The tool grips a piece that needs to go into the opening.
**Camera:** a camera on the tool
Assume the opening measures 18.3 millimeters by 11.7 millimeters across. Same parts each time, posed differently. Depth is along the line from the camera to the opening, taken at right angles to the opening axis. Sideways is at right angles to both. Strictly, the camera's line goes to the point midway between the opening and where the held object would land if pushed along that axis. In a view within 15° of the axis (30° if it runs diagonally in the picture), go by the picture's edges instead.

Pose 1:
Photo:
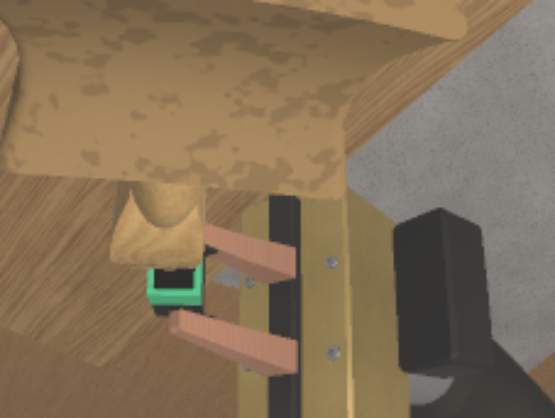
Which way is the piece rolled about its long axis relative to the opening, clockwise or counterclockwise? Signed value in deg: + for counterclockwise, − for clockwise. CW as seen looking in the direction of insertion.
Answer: 0

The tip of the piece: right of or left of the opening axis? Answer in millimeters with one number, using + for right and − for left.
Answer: -4

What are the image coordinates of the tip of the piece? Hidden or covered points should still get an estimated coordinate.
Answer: [153, 239]

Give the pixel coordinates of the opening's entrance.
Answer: [175, 259]

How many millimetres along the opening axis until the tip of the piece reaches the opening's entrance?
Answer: 26 mm

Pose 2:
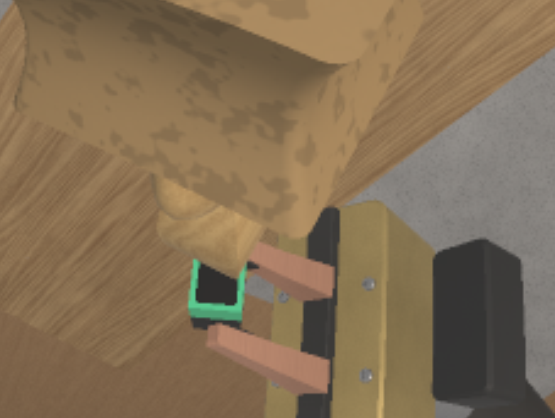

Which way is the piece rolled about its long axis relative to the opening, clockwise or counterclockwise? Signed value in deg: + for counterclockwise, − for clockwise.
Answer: -23

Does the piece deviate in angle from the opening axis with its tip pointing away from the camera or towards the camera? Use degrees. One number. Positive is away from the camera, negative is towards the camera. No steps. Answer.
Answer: 0

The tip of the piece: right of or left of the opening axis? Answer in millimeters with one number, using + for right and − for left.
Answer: 3

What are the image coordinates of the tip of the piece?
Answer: [229, 243]

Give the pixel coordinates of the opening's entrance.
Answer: [218, 273]

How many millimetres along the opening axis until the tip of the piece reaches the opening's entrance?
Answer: 25 mm

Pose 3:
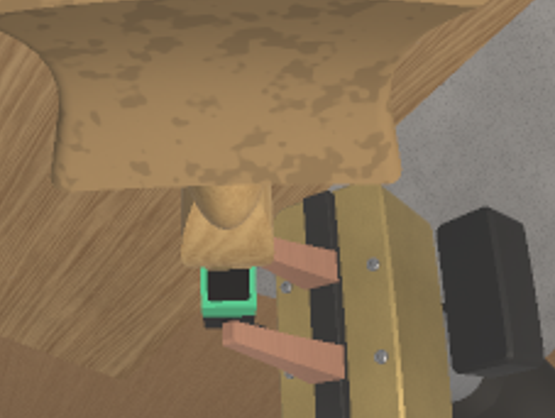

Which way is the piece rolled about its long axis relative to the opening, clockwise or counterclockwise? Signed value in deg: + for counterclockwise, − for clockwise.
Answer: 0

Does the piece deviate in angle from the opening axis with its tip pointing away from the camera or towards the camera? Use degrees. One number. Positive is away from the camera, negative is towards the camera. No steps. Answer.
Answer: 0

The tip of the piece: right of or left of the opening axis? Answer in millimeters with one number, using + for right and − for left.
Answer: 0

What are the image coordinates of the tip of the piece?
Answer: [227, 240]

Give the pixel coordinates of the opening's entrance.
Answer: [228, 269]

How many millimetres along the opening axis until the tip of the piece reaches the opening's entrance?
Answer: 20 mm

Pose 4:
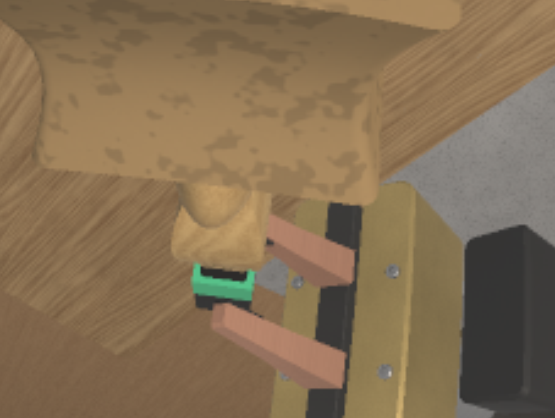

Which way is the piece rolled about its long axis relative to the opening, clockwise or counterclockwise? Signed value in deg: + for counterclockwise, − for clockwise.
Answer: 0

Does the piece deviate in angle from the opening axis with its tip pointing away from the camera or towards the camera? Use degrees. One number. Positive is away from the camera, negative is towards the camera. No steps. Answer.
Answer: 0

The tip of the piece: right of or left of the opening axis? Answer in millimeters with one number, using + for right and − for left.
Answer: 0

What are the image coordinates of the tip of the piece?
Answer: [227, 241]

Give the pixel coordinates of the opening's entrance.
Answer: [228, 245]

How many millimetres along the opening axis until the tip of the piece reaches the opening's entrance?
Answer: 3 mm

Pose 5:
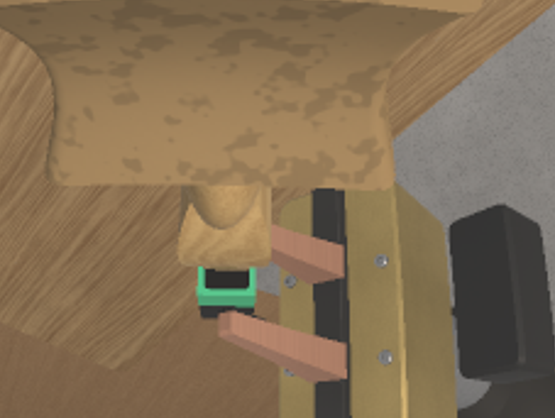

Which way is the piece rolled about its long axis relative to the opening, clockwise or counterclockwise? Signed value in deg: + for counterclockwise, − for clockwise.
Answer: 0

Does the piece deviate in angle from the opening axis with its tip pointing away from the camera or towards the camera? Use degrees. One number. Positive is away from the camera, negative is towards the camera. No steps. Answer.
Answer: 0

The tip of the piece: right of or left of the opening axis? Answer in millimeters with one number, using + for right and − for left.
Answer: 0

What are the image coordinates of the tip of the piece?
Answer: [227, 241]

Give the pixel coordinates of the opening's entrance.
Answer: [227, 256]

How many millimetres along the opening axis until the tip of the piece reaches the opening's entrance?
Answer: 10 mm

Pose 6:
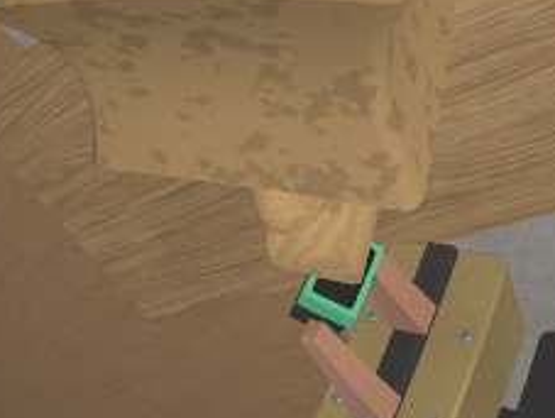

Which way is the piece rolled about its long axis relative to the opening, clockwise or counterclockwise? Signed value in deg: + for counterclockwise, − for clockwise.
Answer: 9

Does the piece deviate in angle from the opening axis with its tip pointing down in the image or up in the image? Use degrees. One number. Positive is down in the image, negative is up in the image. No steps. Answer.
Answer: 4

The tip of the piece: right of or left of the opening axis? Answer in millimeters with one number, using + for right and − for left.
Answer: -3

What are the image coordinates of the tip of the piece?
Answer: [343, 252]

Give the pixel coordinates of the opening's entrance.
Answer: [344, 270]

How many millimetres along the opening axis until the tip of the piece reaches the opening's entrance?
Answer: 12 mm

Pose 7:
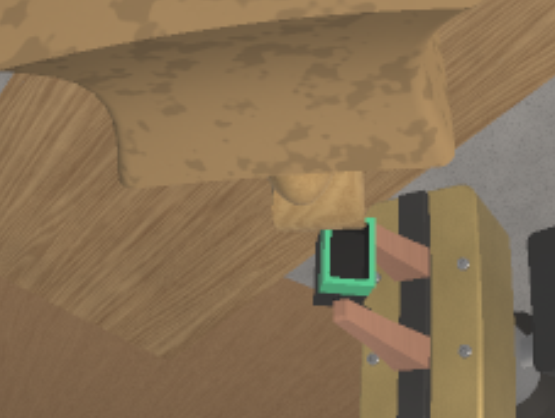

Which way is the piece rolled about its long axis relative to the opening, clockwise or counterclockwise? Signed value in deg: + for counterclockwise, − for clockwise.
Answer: 3

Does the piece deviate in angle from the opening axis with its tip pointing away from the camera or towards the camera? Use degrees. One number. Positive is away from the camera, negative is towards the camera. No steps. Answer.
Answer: 11

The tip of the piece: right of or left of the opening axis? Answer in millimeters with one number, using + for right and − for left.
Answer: -10

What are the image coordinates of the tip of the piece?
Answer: [329, 200]

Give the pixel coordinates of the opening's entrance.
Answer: [350, 249]

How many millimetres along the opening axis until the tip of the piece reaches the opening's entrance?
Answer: 29 mm
